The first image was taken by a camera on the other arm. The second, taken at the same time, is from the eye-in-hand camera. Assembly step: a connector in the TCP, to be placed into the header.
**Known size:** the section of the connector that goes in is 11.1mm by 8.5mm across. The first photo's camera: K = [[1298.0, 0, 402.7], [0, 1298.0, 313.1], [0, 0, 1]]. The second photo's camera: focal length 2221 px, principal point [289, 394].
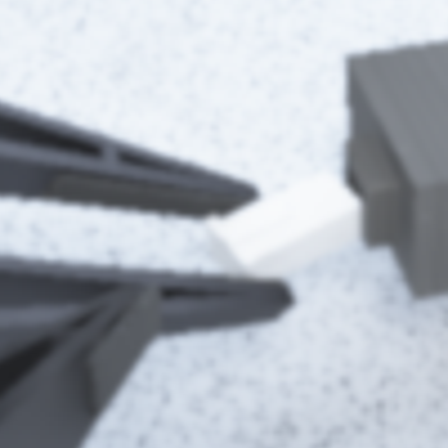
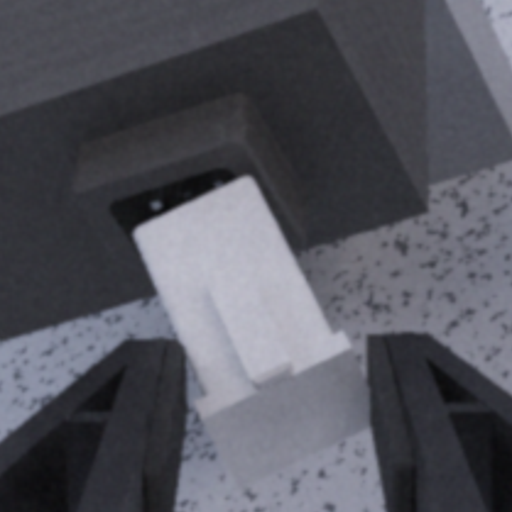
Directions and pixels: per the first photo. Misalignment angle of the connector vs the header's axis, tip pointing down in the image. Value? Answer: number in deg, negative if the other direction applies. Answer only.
-15
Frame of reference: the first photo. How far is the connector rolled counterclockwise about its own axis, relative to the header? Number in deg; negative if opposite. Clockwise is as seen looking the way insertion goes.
-6
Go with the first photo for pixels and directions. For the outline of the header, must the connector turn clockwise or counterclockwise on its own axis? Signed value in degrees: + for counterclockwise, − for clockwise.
6
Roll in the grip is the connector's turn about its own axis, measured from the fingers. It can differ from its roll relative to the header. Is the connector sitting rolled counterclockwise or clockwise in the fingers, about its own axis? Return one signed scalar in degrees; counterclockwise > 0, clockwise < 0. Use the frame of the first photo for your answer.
18
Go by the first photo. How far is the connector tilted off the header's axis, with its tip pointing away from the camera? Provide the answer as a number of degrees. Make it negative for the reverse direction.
14
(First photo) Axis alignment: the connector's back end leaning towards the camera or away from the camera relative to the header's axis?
Towards
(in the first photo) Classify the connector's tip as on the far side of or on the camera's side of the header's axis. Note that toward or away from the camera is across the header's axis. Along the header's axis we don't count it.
Camera's side
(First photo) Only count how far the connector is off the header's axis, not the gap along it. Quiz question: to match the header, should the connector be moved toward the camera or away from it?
Away from it
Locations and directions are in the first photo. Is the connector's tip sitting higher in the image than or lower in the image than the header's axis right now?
Lower
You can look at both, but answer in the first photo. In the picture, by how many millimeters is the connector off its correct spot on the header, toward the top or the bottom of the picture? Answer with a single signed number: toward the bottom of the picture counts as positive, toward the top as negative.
+1.1 mm
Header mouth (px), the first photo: [354, 194]
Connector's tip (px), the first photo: [344, 203]
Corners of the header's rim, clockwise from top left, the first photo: [344, 155], [362, 192], [363, 234], [346, 196]
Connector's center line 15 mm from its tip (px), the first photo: [272, 239]
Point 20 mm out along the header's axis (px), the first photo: [242, 214]
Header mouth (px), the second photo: [189, 220]
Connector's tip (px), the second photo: [206, 234]
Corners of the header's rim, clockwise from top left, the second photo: [104, 204], [228, 164], [273, 237], [152, 274]
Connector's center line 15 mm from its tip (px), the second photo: [259, 346]
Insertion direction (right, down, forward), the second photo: [0.03, -0.74, 0.67]
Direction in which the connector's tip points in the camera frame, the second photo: [-0.31, -0.65, 0.70]
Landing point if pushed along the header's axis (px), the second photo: [208, 215]
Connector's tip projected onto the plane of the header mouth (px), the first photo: [356, 200]
